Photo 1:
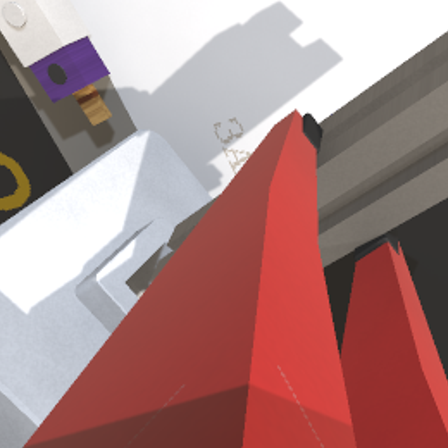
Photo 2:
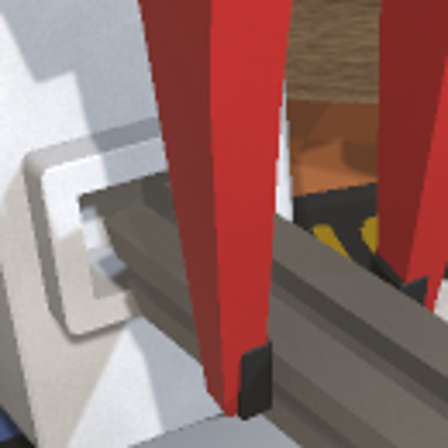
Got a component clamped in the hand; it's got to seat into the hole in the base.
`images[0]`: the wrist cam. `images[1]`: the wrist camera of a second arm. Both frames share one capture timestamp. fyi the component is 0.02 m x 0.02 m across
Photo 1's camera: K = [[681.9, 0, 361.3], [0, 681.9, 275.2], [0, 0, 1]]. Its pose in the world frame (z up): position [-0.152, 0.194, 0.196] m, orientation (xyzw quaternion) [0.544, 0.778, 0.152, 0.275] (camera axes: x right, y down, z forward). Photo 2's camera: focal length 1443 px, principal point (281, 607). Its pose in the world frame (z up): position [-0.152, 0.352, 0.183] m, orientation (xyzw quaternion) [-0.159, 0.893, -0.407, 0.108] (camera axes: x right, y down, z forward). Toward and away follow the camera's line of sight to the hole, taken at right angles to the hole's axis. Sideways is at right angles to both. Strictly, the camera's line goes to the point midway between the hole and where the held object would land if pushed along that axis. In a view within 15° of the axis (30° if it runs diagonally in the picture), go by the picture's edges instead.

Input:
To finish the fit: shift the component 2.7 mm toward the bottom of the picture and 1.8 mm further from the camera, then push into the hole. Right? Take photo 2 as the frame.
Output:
Not yet. Roll the component 14° clockwise, as seen from its back end. Then make that move, and slide it straight in.
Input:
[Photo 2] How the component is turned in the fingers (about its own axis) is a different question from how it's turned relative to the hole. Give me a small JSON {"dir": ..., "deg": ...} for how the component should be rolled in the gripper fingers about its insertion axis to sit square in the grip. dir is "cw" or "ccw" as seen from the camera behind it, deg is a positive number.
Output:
{"dir": "cw", "deg": 9}
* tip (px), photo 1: (194, 276)
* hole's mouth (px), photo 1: (171, 290)
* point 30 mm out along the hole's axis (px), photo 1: (251, 245)
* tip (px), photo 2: (169, 240)
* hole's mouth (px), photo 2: (137, 233)
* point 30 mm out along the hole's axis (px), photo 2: (214, 298)
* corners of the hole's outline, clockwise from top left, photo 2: (77, 195), (181, 165), (193, 269), (94, 300)
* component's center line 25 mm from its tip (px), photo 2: (243, 294)
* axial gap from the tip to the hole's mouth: 12.2 mm
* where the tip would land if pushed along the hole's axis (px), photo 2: (140, 216)
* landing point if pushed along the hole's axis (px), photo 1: (163, 294)
